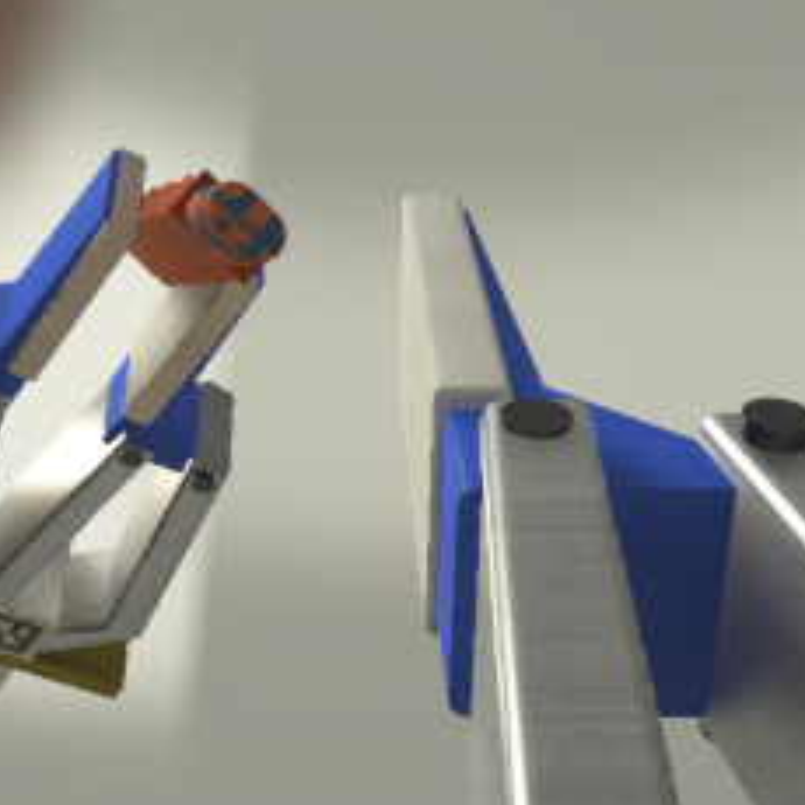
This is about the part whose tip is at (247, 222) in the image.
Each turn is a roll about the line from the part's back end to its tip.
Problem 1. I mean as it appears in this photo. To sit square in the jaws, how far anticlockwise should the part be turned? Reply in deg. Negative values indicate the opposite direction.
20
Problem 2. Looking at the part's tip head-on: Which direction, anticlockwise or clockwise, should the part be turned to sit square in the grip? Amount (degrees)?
anticlockwise, 20°
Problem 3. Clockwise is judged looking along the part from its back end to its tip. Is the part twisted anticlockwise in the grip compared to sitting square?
yes
